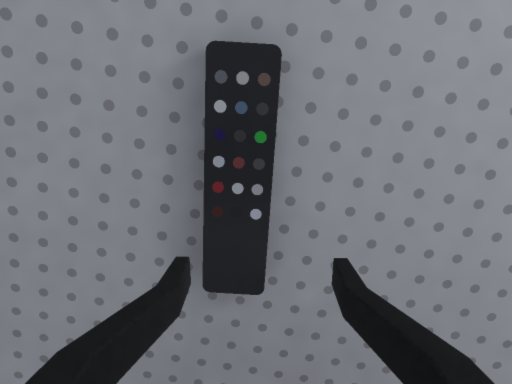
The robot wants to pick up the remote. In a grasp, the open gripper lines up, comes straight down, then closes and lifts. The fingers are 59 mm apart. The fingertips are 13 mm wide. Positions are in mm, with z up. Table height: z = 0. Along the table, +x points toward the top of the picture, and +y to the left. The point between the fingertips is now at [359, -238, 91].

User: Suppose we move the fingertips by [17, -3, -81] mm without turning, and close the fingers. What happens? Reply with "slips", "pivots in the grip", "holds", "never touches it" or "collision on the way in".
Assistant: collision on the way in

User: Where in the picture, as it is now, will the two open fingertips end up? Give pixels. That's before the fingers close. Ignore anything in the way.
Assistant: [219, 179] and [314, 180]

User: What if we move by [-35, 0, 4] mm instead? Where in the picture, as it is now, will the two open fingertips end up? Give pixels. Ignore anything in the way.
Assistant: [193, 345] and [328, 347]

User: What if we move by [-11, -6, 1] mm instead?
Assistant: [204, 295] and [344, 296]

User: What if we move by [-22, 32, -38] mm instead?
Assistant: [147, 270] and [255, 271]

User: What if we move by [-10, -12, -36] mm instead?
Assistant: [228, 253] and [341, 254]

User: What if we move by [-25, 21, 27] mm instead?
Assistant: [122, 369] and [283, 371]

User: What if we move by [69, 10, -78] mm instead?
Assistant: [192, 93] and [295, 93]

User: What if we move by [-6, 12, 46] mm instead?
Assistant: [120, 368] and [320, 370]

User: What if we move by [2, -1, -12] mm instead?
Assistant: [196, 254] and [329, 255]
